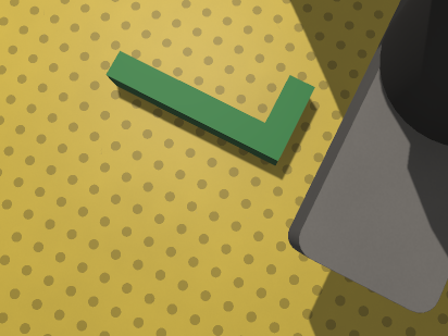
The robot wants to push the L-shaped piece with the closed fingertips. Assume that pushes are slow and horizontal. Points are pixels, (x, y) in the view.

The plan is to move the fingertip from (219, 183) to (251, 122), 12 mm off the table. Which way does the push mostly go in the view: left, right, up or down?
up

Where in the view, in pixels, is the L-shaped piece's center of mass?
(219, 109)

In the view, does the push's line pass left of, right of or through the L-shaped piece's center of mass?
Right of it

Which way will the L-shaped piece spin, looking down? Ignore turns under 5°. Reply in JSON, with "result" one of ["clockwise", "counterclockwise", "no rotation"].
{"result": "counterclockwise"}
